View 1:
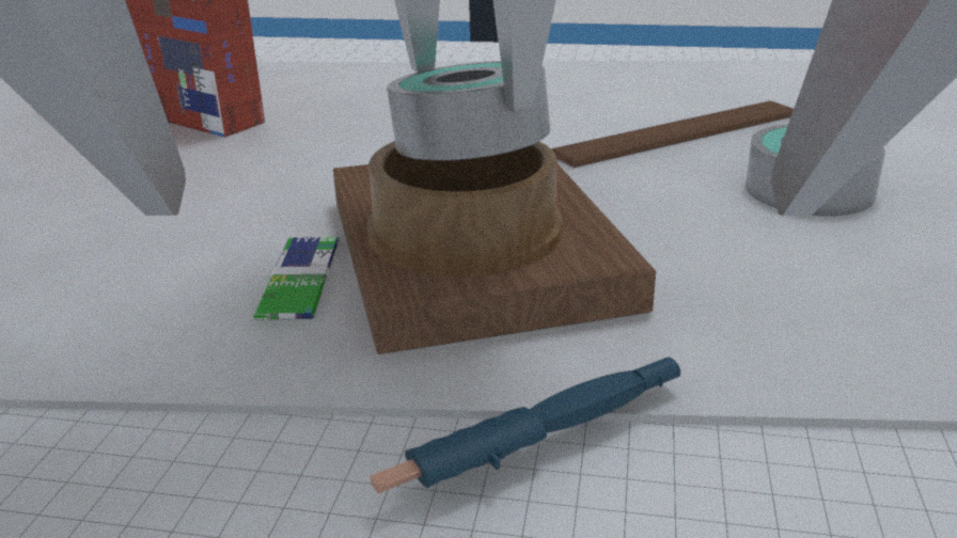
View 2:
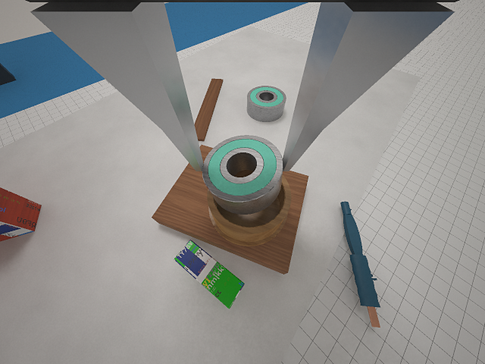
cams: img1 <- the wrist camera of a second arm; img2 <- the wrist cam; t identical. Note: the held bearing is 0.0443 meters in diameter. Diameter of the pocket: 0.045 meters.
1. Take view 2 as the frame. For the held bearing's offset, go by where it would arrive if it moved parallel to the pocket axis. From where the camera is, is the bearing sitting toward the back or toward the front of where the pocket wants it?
back

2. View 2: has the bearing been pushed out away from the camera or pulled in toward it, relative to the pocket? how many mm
pushed out away from the camera, 5.1 mm

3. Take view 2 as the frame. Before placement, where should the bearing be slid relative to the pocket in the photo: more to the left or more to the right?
It should be slid more to the right.

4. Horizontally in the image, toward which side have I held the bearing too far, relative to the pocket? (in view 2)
The left.

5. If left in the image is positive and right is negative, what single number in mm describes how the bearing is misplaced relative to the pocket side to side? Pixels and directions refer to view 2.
+2.6 mm

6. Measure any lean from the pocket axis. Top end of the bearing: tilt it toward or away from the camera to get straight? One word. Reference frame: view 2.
away

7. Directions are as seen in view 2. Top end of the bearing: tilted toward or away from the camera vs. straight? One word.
toward

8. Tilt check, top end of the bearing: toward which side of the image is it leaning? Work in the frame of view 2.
Left
